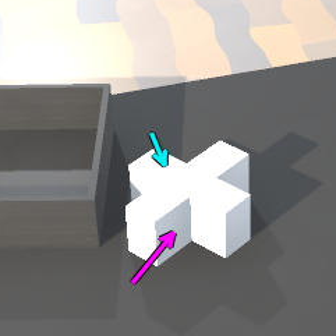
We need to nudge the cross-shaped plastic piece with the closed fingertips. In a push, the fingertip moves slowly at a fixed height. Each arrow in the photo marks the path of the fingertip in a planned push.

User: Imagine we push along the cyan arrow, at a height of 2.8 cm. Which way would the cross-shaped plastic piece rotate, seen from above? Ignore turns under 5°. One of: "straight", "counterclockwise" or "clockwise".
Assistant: counterclockwise
